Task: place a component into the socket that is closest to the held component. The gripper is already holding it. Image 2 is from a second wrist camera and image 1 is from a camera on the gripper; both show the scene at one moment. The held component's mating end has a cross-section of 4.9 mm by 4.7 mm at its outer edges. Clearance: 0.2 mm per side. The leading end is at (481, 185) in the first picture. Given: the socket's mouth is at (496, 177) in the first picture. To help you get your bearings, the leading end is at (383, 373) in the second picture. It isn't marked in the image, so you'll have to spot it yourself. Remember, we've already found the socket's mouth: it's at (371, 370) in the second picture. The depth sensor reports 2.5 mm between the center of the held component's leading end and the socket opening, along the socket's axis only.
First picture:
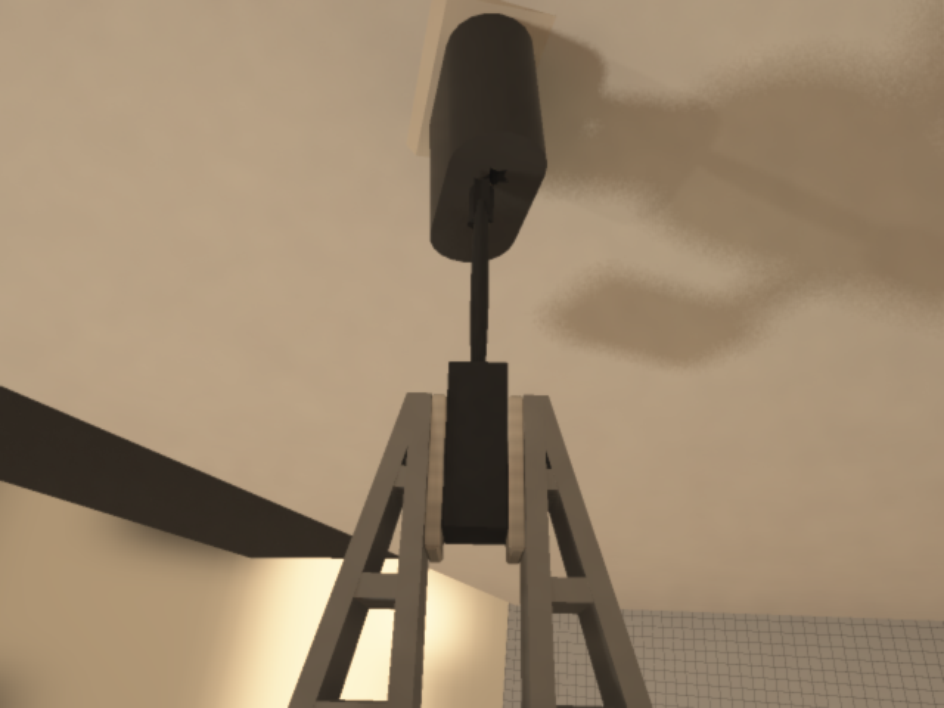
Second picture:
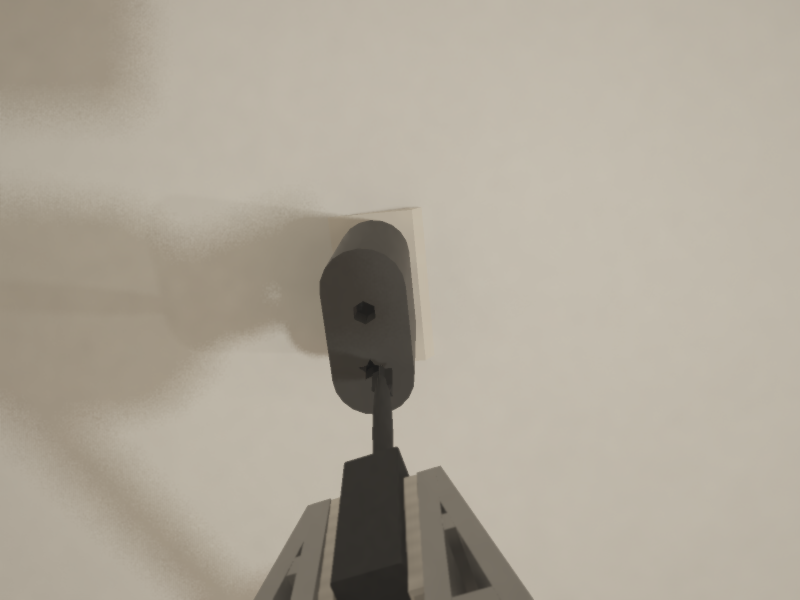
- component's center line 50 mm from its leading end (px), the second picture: (382, 509)
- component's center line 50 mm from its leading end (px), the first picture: (477, 414)
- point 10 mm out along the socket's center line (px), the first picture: (498, 215)
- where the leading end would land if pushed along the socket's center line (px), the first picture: (481, 175)
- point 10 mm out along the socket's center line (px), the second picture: (367, 389)
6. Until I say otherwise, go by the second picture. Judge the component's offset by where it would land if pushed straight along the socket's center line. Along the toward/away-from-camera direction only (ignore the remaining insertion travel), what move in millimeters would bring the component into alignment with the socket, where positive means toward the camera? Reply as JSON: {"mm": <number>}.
{"mm": -0.9}
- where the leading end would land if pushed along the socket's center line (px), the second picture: (384, 369)
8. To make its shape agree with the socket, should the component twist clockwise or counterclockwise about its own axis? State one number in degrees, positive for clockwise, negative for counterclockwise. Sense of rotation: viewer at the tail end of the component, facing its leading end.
12.8
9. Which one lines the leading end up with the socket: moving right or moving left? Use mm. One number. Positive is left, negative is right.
3.0
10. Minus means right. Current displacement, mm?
-3.0 mm
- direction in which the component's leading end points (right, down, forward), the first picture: [0.02, -0.88, 0.47]
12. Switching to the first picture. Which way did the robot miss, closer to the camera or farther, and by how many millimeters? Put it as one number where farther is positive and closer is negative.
-0.8 mm
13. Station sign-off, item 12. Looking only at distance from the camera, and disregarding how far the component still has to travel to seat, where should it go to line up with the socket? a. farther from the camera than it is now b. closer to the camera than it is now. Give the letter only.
a
